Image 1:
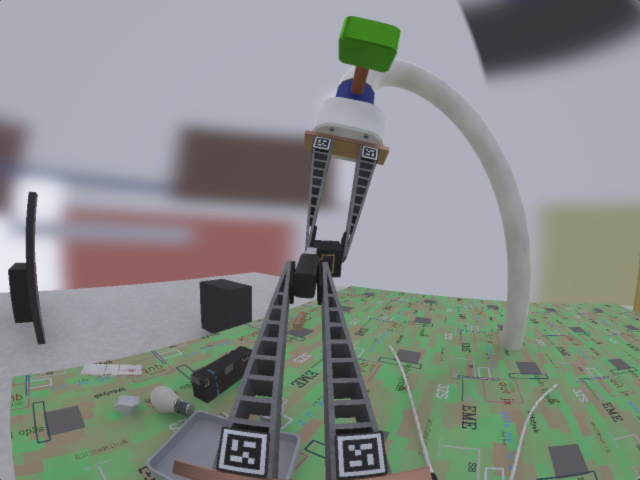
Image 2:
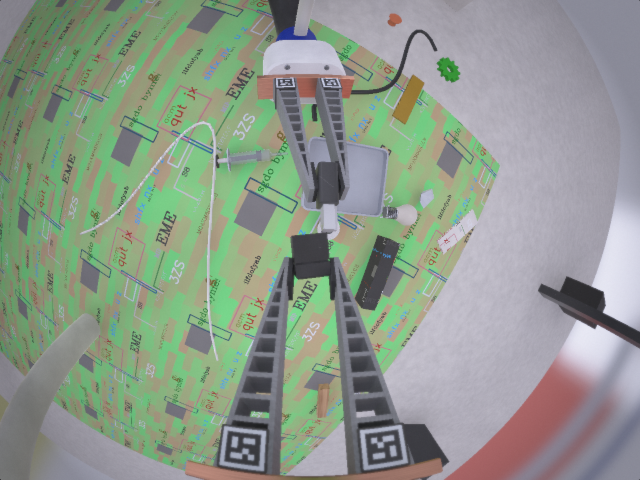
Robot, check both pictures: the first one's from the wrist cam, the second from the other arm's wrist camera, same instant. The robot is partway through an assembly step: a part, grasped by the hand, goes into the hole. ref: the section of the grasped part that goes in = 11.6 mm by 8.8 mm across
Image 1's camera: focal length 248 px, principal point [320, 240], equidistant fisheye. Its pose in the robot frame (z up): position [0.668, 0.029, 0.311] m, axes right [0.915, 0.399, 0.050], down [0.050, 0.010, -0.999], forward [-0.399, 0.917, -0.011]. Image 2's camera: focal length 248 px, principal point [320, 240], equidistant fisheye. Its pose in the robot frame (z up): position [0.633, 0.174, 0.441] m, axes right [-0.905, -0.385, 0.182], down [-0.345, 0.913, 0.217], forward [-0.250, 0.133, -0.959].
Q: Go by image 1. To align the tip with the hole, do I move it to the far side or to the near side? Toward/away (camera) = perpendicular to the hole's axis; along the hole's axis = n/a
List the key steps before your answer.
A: Image 1: tip at [311, 255], hole at [327, 263]
Image 2: tip at [327, 230], hole at [307, 234]
Let g be the gap along the axis, d the offset away from image 1's camera, and s the offset to the right in image 1
s ≈ -10.5 mm
In image 1 it looks -8.1 mm out along the axis: 0.37 g + 0.93 d + 0.08 s = -8.1
In image 2 it looks 1.3 mm out along the axis: 1.0 g - 0.05 d + 0.01 s = 1.3
Solving: g = 1.0 mm, d = -8.2 mm
So: far side
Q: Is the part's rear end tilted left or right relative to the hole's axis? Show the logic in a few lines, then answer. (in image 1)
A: Tip at [311, 255]
30 mm back along its center line: [306, 276]
If it were straight, that would be at [312, 271]
The difference has a component of 5.9 px left
At about 1.69 px/mm, that's 5.9 / 1.69 = 3.5 mm
Its rear end leans asin(3.5 / 30) = 7° that way, so its tip points right
So: left
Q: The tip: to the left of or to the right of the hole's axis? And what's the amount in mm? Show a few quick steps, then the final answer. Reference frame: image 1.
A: Tip at [311, 255], hole at [327, 263]
Gap along the axis ≈ 1.0 mm
Pushed straight in, it lands at [311, 254]
Its miss has a component of 14.8 px left
Scale that way ≈ 1.4 px/mm
Offset = 14.8 / 1.4 = 10.6 mm
So: 10.6 mm left
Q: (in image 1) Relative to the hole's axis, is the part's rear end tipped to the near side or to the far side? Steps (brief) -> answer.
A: Tip at [311, 255]
30 mm back along its center line: [306, 276]
If it were straight, that would be at [312, 271]
The difference has a component of 4.2 px to the far side
At about 1.55 px/mm, that's 4.2 / 1.55 = 2.7 mm
Its rear end leans asin(2.7 / 30) = 5° that way, so its tip points to the near side
So: far side
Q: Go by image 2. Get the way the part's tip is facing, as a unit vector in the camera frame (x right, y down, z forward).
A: [0.02, 0.99, -0.14]
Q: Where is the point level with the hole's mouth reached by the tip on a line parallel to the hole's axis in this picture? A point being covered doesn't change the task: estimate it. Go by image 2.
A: [328, 232]
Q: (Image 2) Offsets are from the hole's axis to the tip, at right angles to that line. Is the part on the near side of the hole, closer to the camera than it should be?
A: Yes
